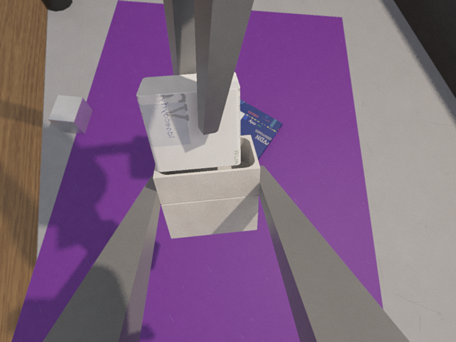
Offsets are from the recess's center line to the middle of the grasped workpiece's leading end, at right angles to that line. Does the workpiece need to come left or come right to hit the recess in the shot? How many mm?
Right, 4 mm

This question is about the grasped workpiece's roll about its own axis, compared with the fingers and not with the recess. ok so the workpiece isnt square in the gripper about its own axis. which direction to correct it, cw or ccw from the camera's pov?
ccw

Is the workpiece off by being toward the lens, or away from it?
Toward the lens, 1 mm.

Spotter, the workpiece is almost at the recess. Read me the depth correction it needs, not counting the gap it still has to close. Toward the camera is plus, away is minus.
-1 mm

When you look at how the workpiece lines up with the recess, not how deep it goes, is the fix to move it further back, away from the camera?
Yes
